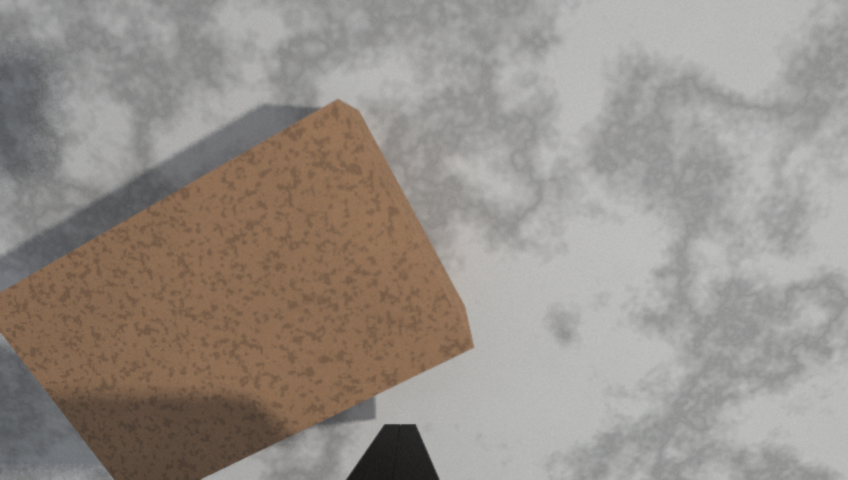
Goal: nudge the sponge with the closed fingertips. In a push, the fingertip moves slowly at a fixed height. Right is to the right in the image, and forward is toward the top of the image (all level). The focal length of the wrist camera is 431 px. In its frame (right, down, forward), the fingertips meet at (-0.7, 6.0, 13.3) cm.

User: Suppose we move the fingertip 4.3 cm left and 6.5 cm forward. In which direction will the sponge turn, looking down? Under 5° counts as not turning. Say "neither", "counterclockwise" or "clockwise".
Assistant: counterclockwise
